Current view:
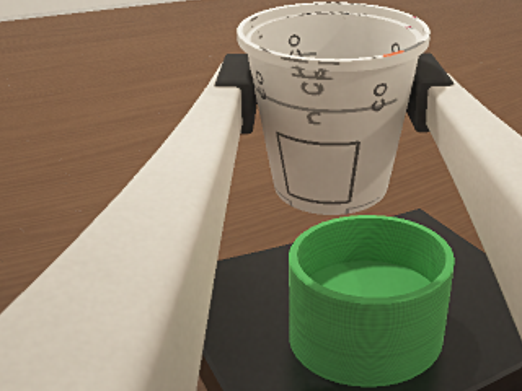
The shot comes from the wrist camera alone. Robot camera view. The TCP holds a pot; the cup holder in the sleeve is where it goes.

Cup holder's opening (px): (371, 254)
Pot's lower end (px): (331, 183)
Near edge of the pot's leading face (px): (327, 214)
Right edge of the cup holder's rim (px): (445, 254)
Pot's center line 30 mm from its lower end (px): (333, 56)
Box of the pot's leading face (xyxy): [274, 157, 387, 214]
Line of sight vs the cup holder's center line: 57.3°
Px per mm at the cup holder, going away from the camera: 2.1
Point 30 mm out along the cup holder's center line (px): (377, 146)
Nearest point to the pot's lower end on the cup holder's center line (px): (376, 163)
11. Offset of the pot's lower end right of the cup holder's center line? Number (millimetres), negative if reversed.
-10.3
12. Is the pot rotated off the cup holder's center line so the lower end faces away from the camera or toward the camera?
Away
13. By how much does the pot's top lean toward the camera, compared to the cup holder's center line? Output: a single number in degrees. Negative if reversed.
4.6
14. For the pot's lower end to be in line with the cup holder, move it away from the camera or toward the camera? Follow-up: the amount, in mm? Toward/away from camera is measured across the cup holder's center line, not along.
Away, 11.6 mm
